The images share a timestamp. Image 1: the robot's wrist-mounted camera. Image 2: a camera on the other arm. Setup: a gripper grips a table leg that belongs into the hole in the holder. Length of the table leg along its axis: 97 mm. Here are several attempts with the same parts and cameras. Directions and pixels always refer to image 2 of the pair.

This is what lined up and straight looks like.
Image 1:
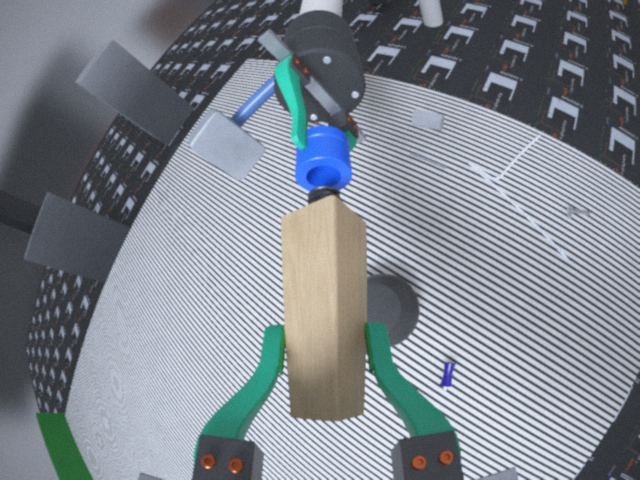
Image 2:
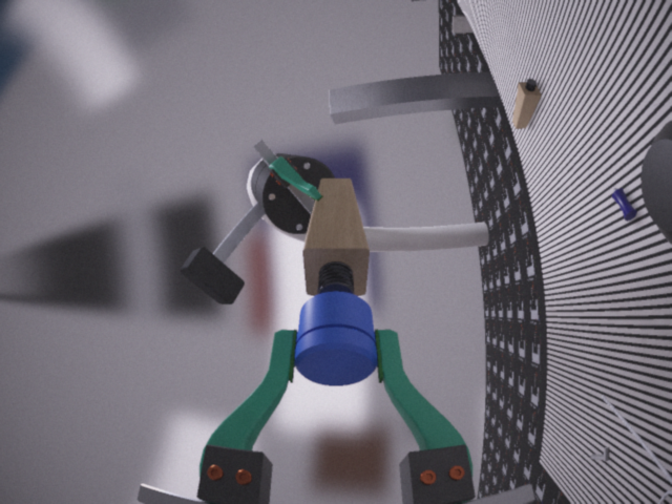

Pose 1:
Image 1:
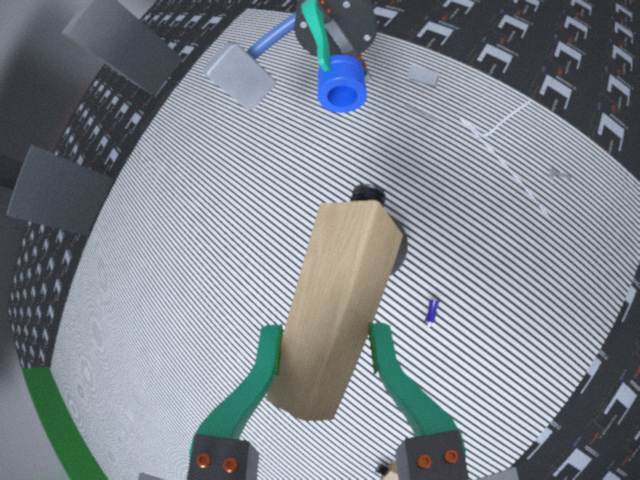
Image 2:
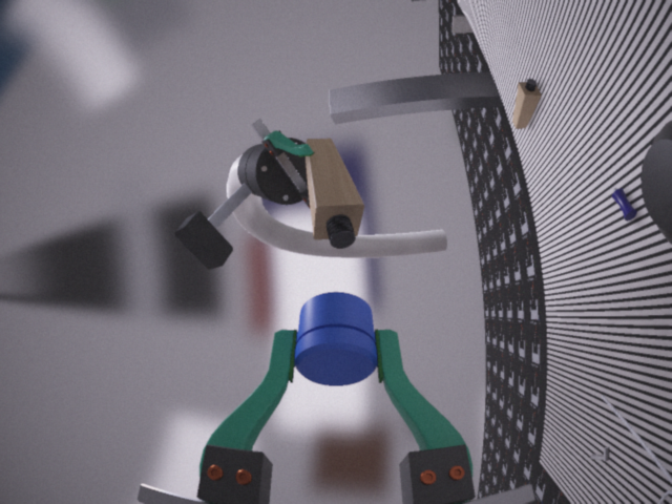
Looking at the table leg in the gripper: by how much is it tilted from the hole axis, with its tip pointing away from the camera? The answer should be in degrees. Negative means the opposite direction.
+15
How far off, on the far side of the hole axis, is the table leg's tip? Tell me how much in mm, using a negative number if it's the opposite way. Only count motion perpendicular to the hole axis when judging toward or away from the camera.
+10
